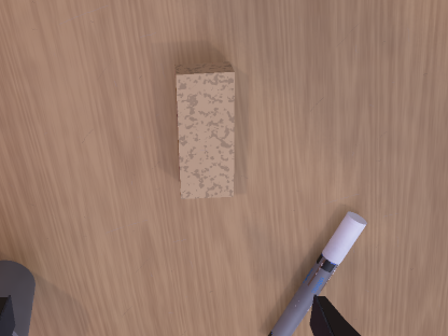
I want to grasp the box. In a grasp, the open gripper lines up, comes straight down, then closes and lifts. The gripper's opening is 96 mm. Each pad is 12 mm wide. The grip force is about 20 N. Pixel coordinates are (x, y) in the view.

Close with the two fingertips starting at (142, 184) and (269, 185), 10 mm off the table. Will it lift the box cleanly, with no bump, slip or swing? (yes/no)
yes
